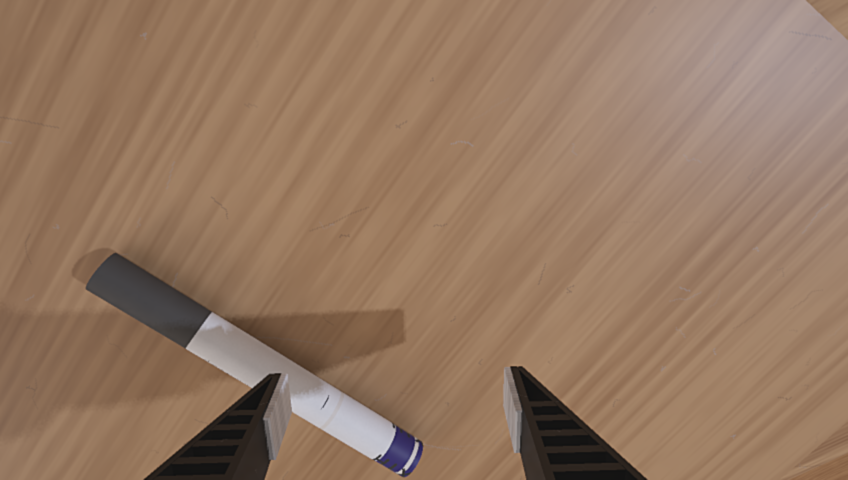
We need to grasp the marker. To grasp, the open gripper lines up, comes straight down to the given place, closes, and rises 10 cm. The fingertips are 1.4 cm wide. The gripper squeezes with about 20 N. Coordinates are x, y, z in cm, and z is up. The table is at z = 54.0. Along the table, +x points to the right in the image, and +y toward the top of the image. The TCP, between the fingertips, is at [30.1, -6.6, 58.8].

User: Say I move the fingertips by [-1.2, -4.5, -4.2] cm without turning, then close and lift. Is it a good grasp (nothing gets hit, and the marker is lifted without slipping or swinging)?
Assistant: Yes.

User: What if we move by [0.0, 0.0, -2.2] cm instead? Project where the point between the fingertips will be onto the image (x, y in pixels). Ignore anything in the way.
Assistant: [399, 350]
